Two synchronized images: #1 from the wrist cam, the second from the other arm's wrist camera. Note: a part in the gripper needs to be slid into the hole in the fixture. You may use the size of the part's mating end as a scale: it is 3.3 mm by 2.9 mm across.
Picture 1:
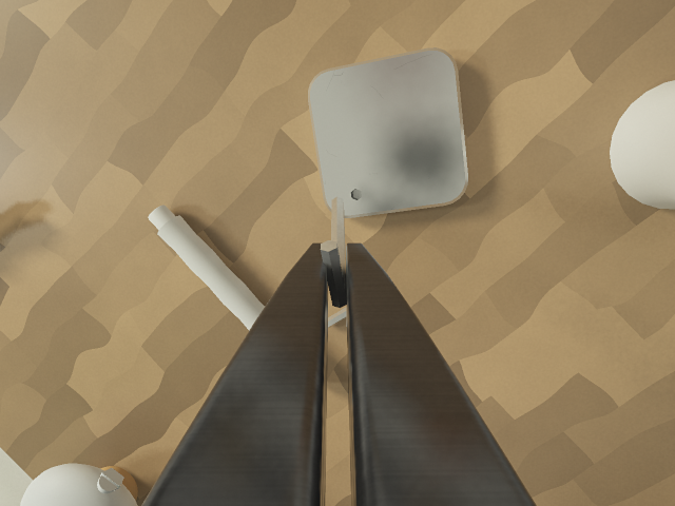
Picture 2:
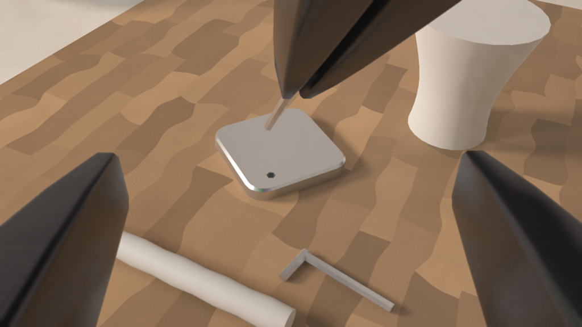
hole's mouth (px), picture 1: (356, 194)
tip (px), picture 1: (337, 201)
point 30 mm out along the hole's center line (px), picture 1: (338, 203)
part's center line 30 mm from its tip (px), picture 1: (338, 280)
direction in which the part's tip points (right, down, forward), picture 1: [0.00, -0.61, 0.79]
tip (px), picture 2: (268, 127)
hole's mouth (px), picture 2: (271, 175)
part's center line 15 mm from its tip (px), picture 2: (281, 105)
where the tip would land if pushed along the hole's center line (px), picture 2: (267, 176)
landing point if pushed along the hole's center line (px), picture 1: (351, 195)

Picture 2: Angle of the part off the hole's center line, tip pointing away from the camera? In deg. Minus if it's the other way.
23

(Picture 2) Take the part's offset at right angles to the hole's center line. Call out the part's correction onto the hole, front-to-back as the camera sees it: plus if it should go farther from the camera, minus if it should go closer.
+0.6 mm

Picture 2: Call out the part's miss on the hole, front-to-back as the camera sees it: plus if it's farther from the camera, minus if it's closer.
-0.6 mm

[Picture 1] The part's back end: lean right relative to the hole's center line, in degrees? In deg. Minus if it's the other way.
10
